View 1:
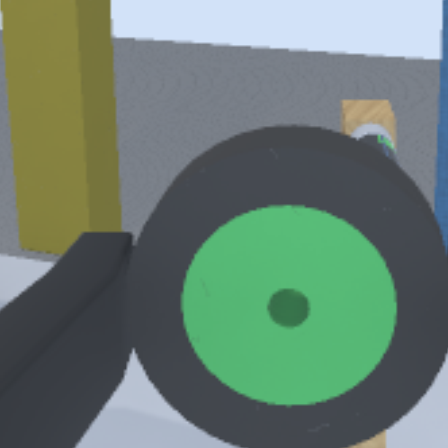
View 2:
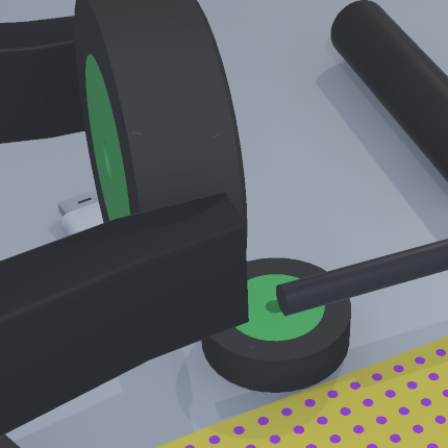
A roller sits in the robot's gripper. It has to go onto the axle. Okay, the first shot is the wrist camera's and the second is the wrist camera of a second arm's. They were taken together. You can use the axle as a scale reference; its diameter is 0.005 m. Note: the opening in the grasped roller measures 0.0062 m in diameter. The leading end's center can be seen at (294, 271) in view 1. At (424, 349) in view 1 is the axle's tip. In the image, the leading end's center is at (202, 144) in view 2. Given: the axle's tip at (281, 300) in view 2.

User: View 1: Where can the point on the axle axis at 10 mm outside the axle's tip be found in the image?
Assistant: (432, 378)

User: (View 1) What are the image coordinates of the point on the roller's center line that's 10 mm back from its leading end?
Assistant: (290, 295)

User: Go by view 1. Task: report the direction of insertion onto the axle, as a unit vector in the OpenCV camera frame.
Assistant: [0.00, -0.29, 0.96]

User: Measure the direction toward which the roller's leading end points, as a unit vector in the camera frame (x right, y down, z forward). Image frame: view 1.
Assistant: [0.06, -0.25, 0.97]

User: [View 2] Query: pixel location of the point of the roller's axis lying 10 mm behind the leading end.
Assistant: (139, 154)

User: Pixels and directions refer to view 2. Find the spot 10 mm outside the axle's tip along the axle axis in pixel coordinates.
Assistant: (221, 317)

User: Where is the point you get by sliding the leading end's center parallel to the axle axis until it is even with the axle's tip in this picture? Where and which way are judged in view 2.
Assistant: (228, 138)

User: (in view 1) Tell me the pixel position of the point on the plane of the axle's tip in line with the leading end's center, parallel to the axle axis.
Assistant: (294, 260)

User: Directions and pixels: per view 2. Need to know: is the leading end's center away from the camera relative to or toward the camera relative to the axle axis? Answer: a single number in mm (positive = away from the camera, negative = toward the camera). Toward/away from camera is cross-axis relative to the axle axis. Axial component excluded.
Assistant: 7

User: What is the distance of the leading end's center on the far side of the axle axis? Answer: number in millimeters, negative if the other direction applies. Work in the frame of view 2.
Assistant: 7

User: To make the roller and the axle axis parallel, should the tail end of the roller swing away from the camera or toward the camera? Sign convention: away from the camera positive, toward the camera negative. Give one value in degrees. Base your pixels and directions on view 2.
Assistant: -1.1

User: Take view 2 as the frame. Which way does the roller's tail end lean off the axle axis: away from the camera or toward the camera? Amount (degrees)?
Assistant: away, 1.1 degrees

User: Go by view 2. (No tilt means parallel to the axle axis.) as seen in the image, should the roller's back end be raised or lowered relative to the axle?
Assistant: it should be lowered.
